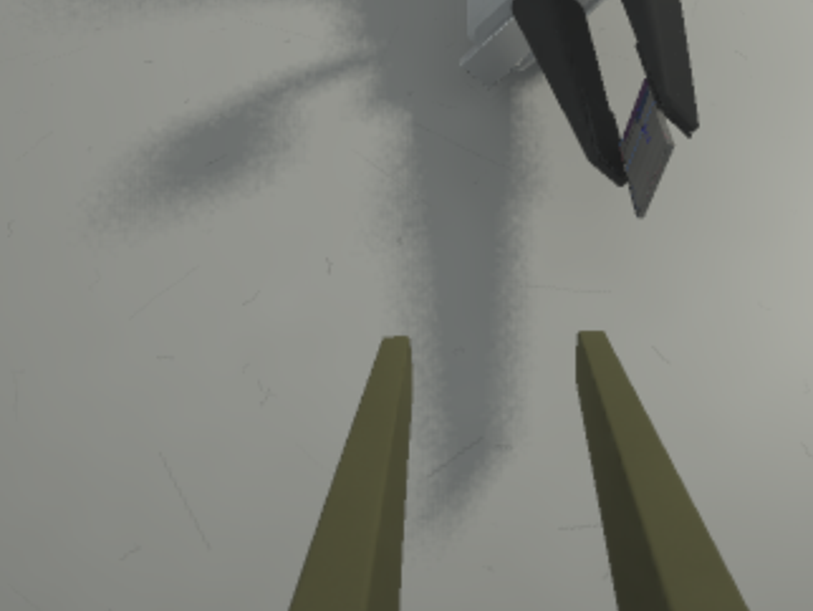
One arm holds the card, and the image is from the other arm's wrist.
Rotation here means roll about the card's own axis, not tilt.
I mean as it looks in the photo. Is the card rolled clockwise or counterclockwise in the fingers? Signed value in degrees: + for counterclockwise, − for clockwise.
32

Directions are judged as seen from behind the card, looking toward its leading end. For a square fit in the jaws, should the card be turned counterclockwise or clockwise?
Counterclockwise

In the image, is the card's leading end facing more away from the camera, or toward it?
Toward

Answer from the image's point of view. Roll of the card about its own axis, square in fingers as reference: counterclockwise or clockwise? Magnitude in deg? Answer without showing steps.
Counterclockwise, 32°
